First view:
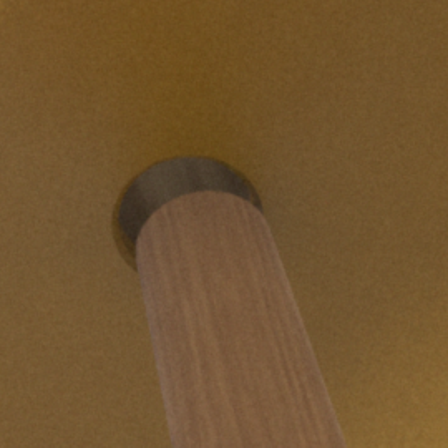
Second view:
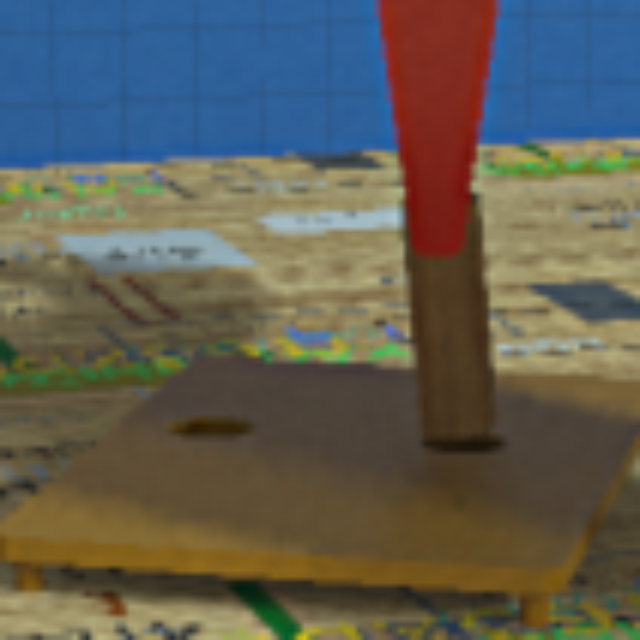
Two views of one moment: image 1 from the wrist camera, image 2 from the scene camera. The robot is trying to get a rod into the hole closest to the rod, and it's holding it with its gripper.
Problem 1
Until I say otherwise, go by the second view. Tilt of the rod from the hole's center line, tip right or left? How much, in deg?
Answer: 5° right
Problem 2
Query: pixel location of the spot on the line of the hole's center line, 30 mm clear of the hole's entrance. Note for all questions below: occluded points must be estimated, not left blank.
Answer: [465, 285]
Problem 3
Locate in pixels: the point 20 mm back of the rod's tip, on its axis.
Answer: [450, 323]
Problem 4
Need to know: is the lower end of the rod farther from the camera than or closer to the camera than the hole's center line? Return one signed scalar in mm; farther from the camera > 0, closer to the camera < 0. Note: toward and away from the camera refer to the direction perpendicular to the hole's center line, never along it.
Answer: -1.4
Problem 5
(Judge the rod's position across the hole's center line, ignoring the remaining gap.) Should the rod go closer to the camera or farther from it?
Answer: Farther
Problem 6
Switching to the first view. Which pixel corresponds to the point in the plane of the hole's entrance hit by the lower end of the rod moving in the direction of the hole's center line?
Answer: [199, 231]
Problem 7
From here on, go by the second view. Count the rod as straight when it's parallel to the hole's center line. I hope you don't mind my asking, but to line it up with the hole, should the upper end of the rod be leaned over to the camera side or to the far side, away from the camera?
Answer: Far side
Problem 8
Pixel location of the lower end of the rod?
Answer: [458, 425]
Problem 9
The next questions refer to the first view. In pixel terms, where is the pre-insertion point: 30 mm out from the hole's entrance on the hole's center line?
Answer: [224, 398]
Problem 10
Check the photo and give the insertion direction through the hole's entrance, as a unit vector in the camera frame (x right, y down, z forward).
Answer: [0.00, -0.34, 0.94]
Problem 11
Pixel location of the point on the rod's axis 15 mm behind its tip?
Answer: [229, 341]
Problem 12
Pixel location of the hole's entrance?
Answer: [187, 222]
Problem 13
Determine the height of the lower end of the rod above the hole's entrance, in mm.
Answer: 3.5
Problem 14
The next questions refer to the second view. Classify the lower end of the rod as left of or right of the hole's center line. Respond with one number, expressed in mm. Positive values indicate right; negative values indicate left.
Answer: -1.1
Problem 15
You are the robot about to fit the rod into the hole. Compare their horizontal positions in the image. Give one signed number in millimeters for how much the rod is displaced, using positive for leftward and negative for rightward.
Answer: +1.1 mm
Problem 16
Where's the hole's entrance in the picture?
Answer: [464, 442]
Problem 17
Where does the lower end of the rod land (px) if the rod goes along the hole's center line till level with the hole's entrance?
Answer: [458, 444]
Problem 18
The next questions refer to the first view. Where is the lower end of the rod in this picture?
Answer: [203, 248]
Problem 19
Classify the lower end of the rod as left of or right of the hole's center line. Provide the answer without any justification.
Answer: right
